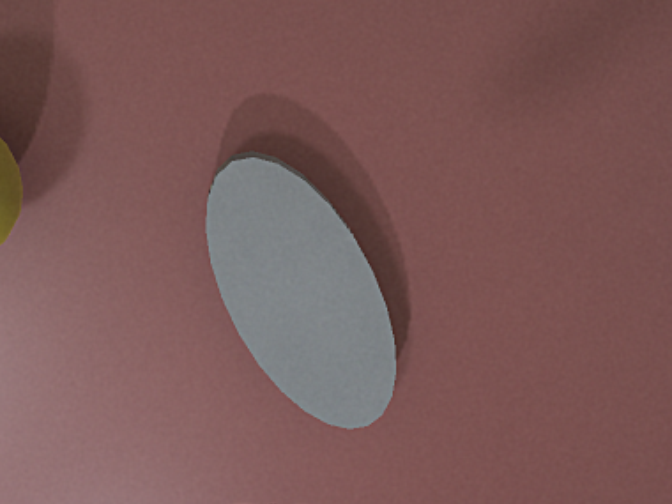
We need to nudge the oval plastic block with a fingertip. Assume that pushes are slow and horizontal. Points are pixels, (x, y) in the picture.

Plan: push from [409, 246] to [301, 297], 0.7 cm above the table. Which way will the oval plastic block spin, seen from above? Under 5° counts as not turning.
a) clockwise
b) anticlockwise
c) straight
c
